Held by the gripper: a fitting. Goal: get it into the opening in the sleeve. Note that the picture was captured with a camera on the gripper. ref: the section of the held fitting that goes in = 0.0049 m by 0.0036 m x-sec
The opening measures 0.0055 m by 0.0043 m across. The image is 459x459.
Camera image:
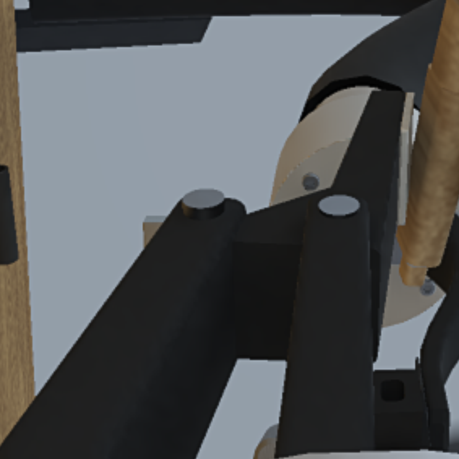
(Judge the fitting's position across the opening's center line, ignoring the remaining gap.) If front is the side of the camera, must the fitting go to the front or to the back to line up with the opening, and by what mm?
To the back, 4 mm.
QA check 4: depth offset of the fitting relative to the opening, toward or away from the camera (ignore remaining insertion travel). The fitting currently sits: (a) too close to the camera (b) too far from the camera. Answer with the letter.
a
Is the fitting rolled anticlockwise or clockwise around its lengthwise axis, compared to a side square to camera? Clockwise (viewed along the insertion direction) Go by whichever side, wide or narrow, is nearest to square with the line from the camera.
anticlockwise
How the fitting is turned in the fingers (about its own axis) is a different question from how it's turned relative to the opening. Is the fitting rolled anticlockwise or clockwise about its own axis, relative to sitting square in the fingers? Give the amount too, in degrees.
anticlockwise, 17 deg
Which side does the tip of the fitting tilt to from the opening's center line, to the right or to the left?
left
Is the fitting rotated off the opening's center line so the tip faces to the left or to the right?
left
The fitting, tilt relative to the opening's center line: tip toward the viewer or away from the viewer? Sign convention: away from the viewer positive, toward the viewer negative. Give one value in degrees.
-1
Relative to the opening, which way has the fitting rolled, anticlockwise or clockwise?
anticlockwise
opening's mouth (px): (392, 390)
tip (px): (410, 277)
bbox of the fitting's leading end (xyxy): [397, 269, 424, 286]
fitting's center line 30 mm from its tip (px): (450, 112)
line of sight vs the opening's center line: 50 deg
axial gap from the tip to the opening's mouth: 26 mm
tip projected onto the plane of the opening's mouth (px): (405, 405)
